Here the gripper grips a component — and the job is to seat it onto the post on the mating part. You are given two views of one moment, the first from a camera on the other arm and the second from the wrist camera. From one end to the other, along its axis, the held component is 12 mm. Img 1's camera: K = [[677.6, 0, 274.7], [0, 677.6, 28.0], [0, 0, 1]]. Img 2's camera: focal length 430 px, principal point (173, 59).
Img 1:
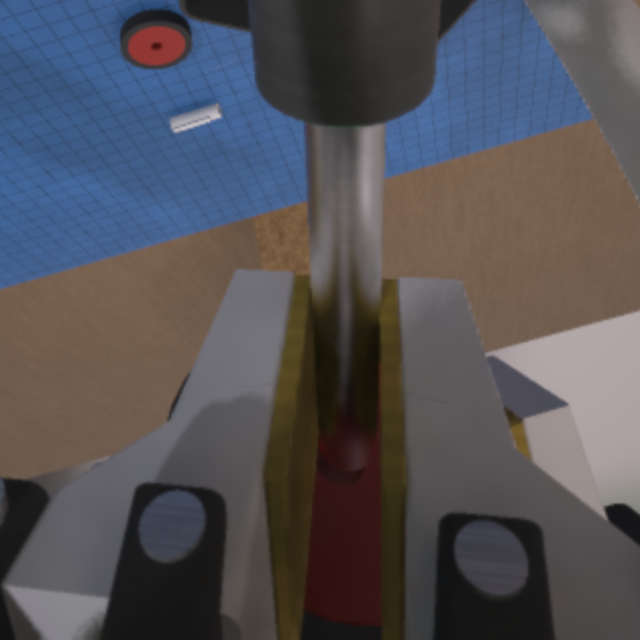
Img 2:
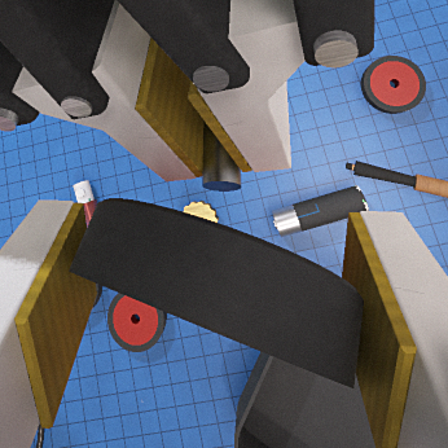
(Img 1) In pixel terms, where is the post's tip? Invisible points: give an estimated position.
(347, 440)
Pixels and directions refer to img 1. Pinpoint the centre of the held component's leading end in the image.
(338, 456)
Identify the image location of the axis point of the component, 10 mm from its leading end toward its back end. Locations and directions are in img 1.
(320, 501)
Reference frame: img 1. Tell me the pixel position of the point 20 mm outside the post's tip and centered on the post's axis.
(348, 523)
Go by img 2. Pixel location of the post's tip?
(221, 186)
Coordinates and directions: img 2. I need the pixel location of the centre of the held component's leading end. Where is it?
(220, 250)
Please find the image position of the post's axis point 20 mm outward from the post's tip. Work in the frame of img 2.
(221, 313)
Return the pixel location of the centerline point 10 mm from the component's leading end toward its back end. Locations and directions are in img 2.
(204, 311)
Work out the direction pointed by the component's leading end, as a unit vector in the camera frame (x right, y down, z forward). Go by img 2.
[0.33, -0.82, 0.47]
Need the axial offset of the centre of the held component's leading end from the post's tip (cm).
1.0 cm
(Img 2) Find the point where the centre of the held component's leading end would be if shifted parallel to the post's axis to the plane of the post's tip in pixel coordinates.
(221, 191)
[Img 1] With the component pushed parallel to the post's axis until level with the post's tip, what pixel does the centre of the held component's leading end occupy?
(336, 411)
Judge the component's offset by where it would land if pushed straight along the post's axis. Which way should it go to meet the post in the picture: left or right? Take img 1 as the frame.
Right
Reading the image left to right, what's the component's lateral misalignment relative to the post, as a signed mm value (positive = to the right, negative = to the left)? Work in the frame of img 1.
-1 mm
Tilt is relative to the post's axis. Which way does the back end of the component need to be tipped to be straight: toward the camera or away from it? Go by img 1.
The back end needs to be tipped away from the camera.
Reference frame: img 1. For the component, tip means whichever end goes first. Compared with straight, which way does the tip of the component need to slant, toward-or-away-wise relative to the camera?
Toward the camera
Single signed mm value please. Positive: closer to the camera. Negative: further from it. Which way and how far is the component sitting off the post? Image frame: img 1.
-4
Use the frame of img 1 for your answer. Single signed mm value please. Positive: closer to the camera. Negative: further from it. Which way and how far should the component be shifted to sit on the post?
4
